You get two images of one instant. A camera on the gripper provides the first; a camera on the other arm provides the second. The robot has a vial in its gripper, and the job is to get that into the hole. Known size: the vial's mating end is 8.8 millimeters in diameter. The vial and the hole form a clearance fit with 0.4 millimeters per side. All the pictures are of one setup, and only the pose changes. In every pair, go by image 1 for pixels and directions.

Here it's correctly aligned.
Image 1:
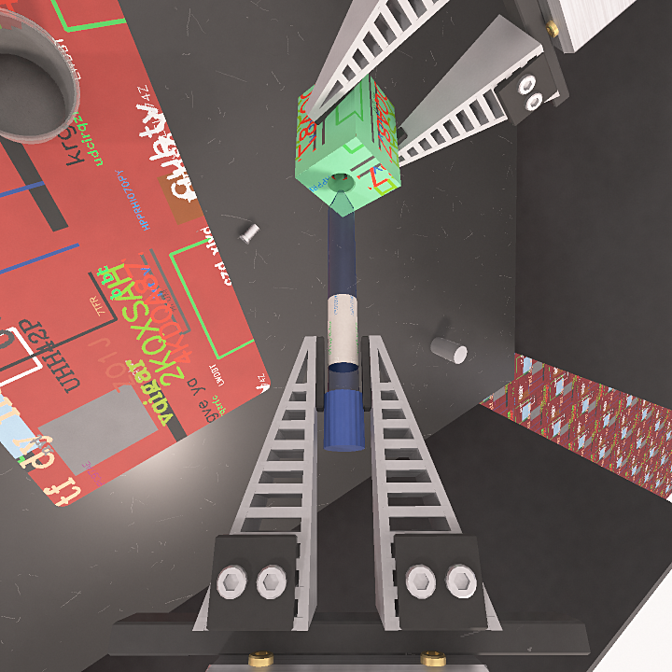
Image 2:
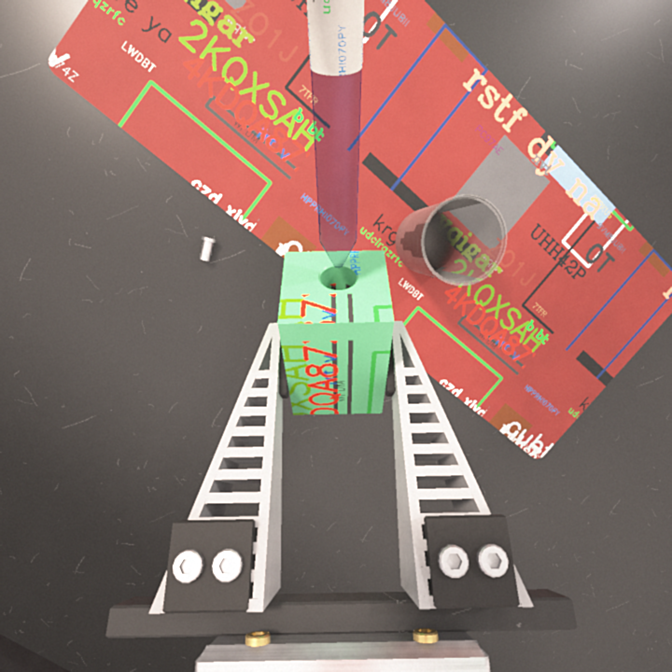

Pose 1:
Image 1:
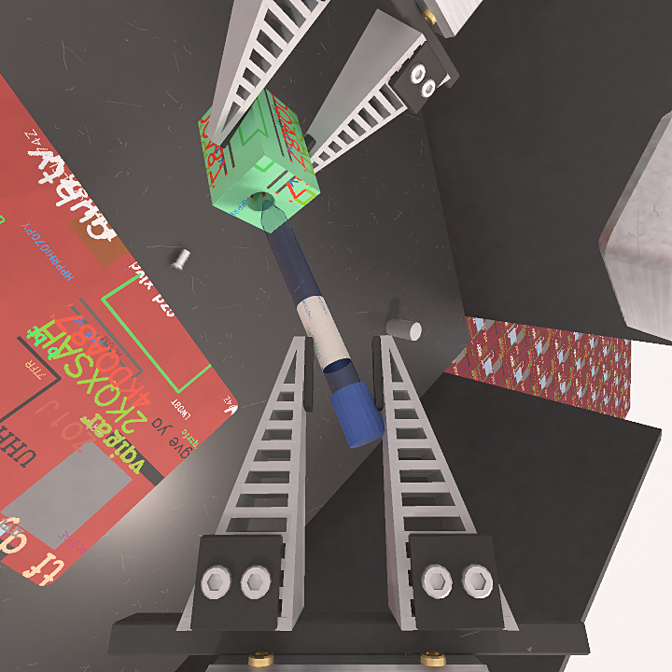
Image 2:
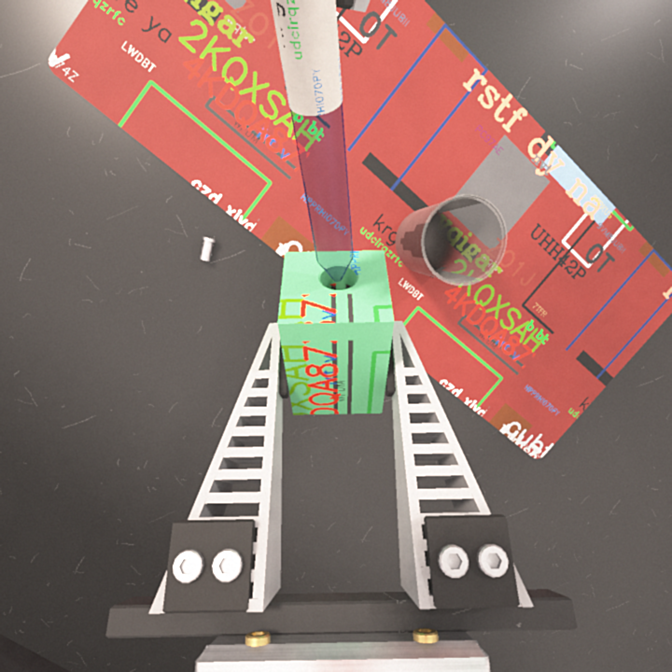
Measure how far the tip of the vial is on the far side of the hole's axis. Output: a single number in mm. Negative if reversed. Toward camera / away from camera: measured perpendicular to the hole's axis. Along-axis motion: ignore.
-1.1
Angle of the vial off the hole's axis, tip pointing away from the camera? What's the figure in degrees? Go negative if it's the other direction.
1
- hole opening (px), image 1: [260, 202]

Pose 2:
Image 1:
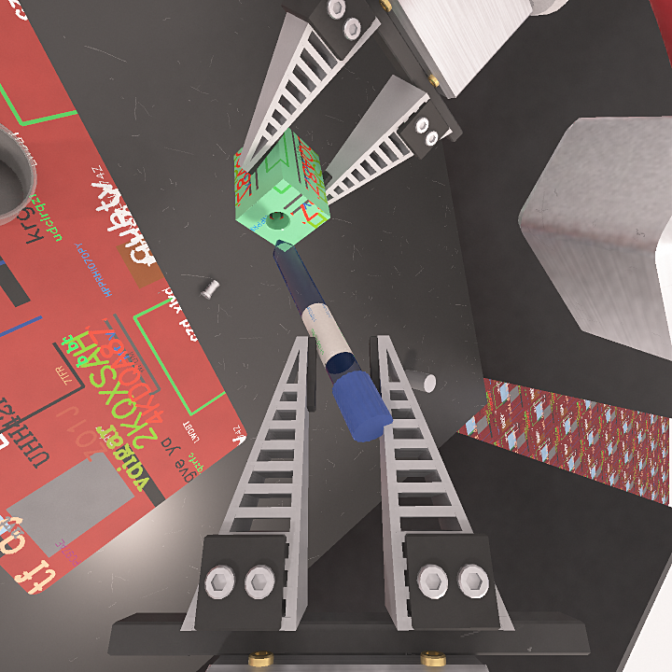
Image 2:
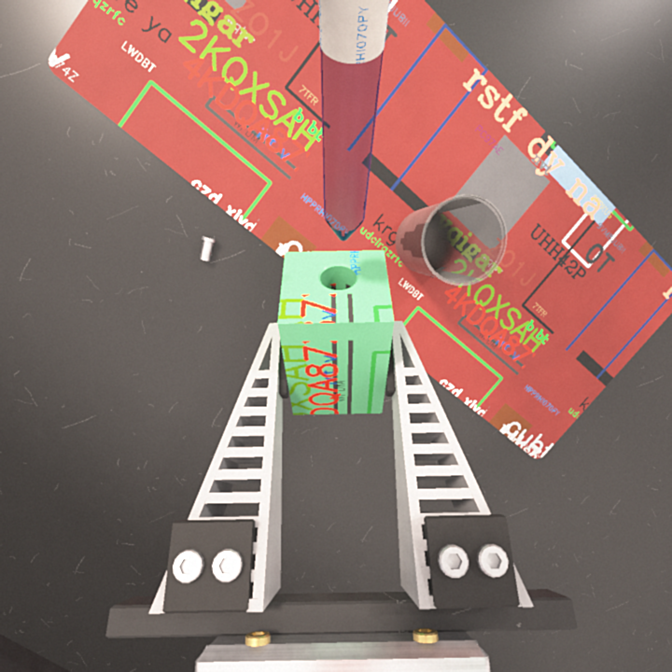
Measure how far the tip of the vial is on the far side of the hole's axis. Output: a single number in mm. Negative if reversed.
-1.4
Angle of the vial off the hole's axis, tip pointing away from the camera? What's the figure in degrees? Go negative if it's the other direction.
13
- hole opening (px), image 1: [277, 221]

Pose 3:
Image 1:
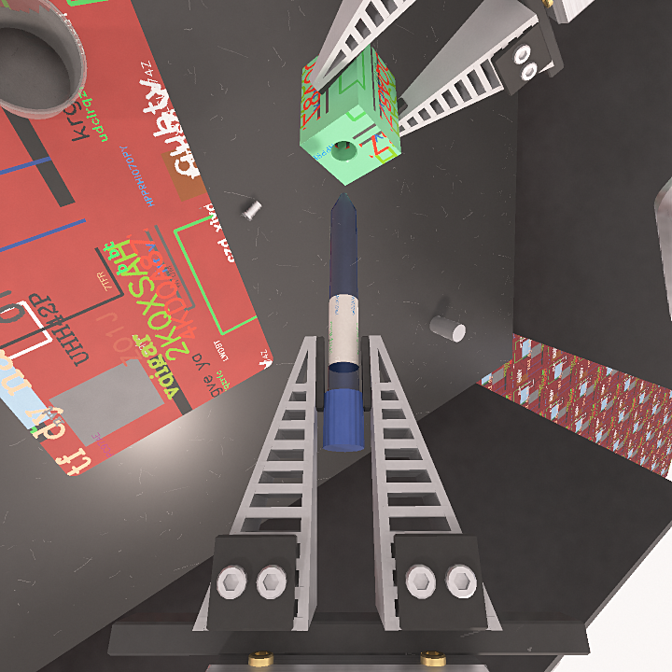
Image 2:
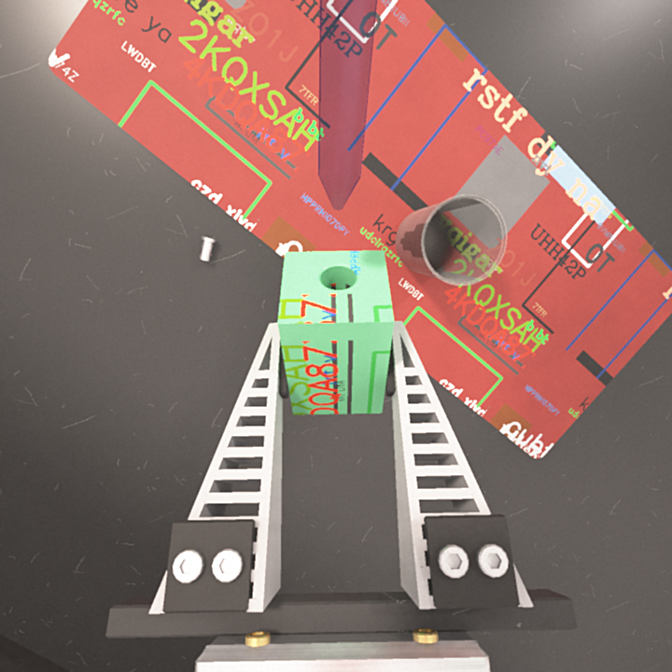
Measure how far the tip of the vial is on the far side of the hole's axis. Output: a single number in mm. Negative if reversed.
0.1
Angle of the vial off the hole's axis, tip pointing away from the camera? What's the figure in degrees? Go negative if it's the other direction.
3
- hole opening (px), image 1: [343, 152]

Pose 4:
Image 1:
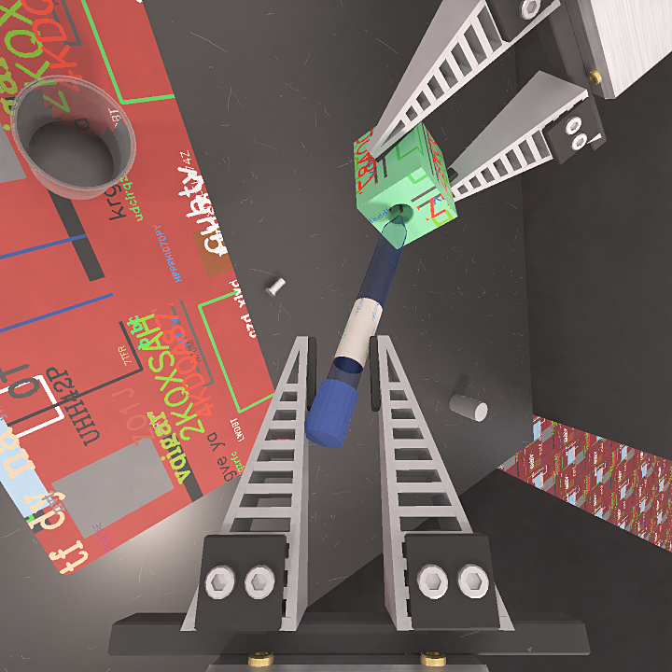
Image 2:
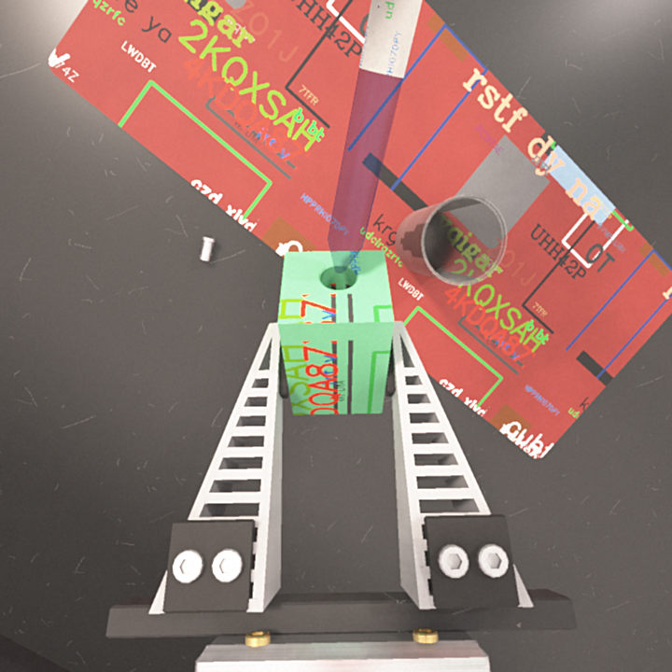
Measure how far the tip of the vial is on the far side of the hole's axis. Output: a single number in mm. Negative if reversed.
-0.1
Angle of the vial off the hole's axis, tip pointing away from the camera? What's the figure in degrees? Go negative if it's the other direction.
4
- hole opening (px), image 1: [400, 215]

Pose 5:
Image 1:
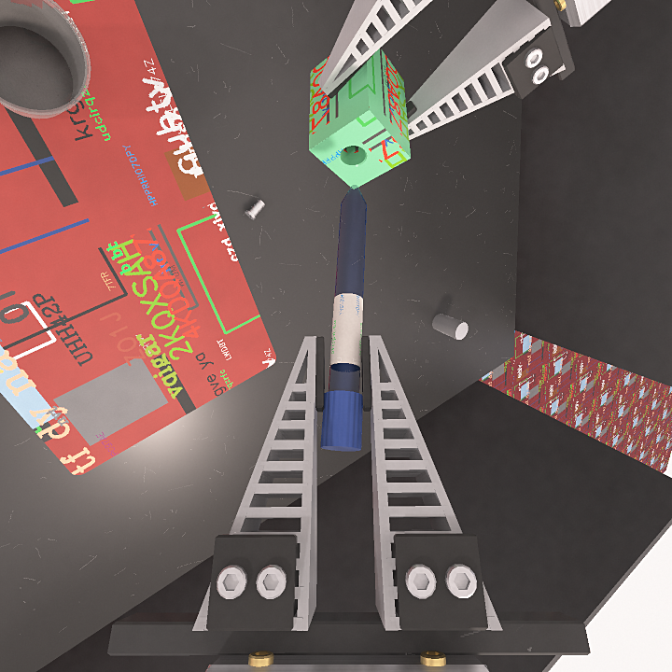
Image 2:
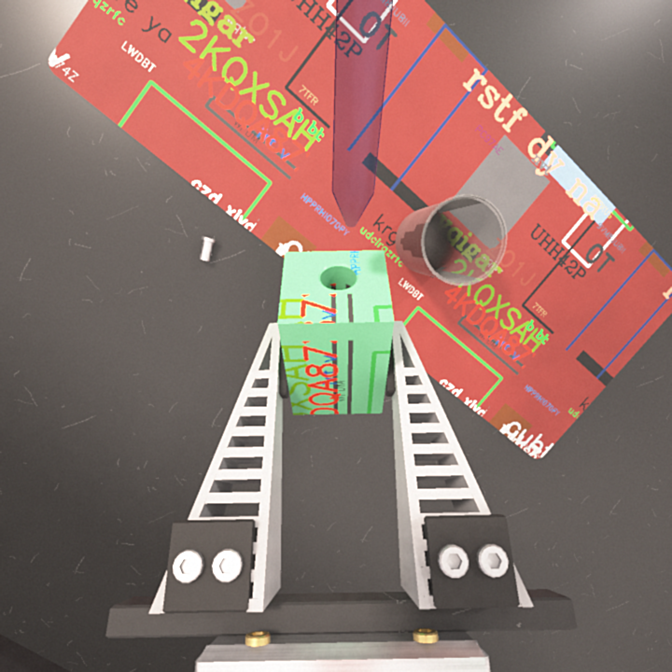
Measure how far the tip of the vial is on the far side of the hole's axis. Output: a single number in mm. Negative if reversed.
-3.8
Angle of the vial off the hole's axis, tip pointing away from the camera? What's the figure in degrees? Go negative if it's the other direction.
0
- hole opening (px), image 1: [352, 156]
